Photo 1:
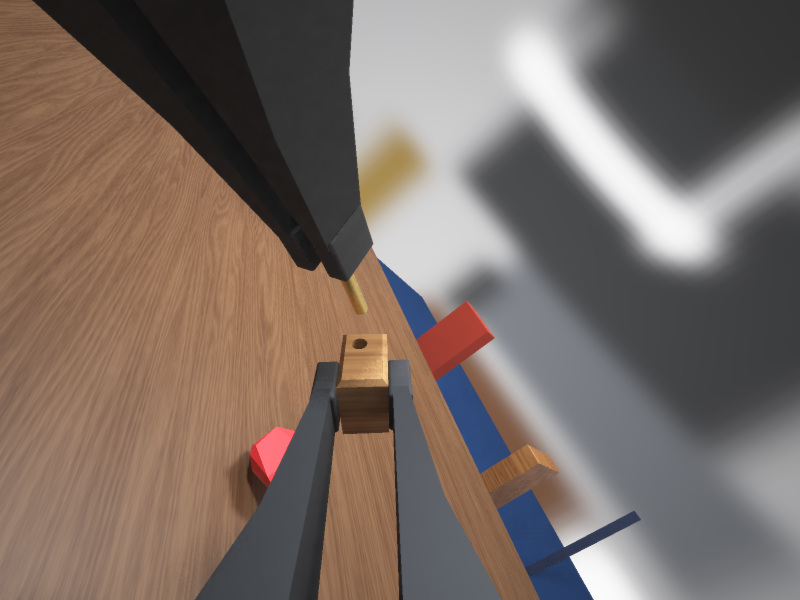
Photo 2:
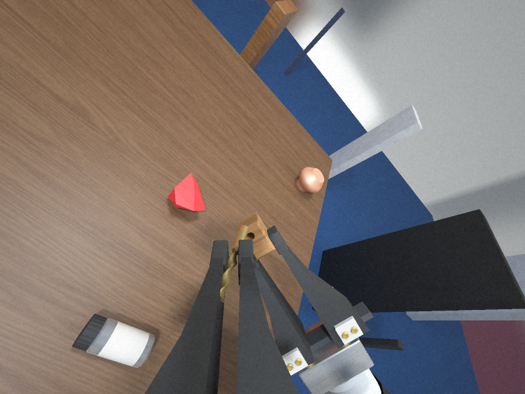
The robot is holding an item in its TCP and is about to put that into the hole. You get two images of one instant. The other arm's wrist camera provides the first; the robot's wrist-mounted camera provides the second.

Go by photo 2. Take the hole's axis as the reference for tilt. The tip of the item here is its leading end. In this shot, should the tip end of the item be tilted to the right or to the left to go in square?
It should be tilted to the left.
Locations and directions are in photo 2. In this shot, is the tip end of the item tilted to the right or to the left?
It's tilted to the right.
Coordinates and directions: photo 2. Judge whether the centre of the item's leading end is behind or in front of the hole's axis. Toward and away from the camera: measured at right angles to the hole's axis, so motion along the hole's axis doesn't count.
In front
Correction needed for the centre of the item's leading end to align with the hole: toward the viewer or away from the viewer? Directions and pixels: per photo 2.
Away
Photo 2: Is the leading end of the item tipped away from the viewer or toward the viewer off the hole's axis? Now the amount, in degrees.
12 deg toward
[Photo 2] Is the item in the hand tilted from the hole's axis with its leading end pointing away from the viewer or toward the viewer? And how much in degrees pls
12 deg toward
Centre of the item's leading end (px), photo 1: (361, 310)
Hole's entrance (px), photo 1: (359, 343)
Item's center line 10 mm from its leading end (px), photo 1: (353, 292)
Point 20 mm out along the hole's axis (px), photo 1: (356, 302)
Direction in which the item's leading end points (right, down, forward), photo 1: [0.24, 0.73, 0.64]
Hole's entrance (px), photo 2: (250, 236)
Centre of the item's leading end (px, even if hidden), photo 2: (244, 228)
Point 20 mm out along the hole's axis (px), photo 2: (251, 246)
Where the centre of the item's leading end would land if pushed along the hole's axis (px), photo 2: (244, 224)
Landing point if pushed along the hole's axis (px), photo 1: (362, 326)
